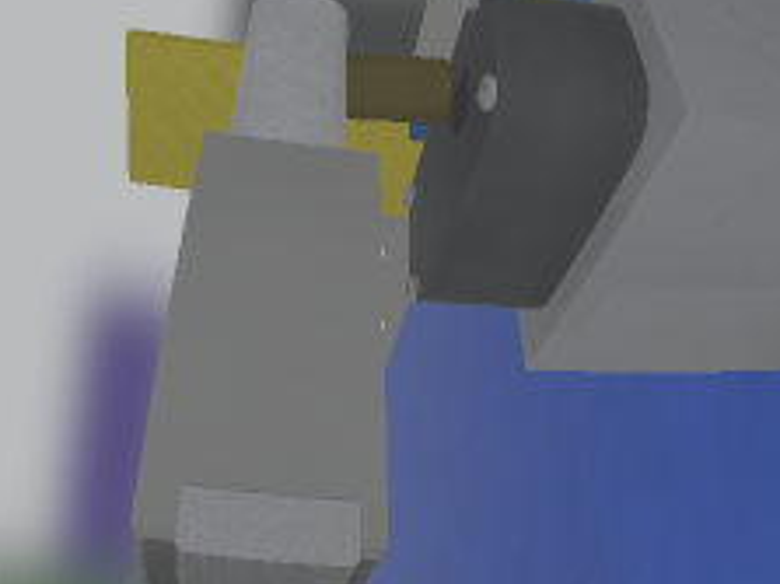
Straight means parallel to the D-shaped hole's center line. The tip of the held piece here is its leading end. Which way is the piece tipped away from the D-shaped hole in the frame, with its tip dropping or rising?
rising
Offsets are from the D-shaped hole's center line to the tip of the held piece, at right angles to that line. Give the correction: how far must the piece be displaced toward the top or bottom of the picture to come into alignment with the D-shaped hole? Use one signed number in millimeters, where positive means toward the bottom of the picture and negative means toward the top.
+2 mm
